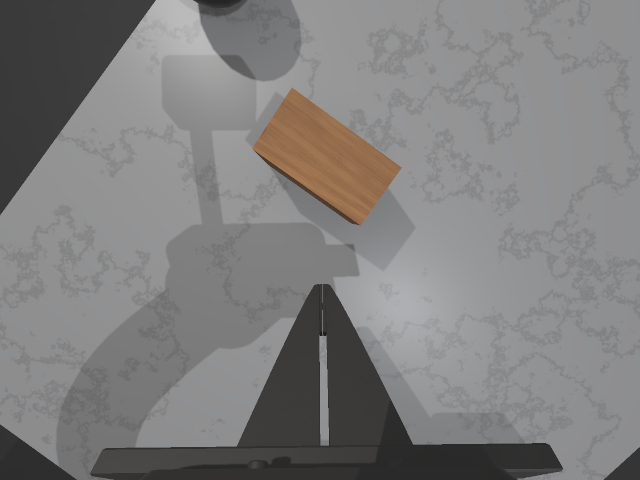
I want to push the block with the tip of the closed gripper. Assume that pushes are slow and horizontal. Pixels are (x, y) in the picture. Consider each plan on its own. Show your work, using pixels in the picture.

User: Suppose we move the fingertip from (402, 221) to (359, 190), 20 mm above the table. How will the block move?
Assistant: Center of mass: (326, 166)
The line of the push goes through the center of mass.
That leaves almost no lever to turn it.
Answer: It slides along with almost no turn.

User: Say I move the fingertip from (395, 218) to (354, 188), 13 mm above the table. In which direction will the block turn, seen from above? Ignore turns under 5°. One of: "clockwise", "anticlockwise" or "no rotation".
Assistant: Center of mass: (326, 166)
The line of the push goes through the center of mass.
That leaves almost no lever to turn it.
Answer: no rotation

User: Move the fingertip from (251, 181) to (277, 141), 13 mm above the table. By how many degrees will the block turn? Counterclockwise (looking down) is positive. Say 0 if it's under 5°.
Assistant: Center of mass: (326, 166)
Looking along the push, its line passes 37 mm left of the center of mass.
Pushing on the left turns it clockwise.
Answer: -20
